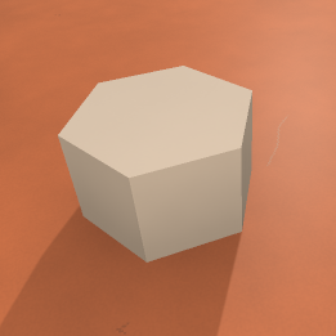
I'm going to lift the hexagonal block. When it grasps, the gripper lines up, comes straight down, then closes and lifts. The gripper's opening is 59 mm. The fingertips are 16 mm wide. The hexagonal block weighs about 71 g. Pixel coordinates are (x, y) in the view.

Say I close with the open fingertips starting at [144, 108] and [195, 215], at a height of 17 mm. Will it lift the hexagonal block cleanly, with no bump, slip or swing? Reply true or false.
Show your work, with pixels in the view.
Way in: clear.
The fingers overlap it by 16 mm from their tips.
Width at the pads: 51 mm
Once gripped, the pads press on it head-on.
Weight: about 71 g
Center of mass: [167, 154], 1 mm horizontally from the middle of where it's gripped
The pads can hold that.
Answer: true
